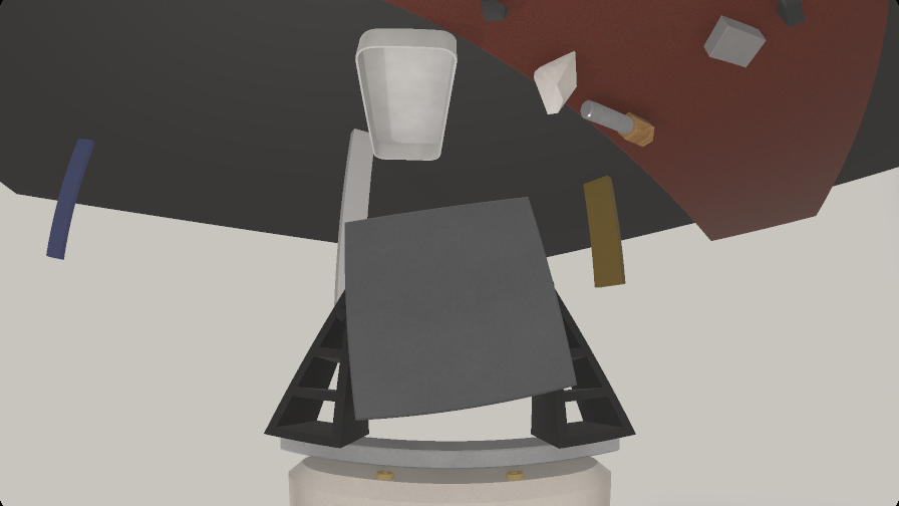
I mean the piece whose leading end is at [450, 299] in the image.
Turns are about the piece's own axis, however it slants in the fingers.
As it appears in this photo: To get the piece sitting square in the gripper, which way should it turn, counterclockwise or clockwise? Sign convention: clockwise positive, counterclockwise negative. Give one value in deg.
9
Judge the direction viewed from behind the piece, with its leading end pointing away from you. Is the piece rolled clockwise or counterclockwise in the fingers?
clockwise
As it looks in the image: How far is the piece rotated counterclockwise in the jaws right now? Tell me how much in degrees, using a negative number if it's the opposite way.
9
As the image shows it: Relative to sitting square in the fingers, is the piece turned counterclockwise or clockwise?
counterclockwise
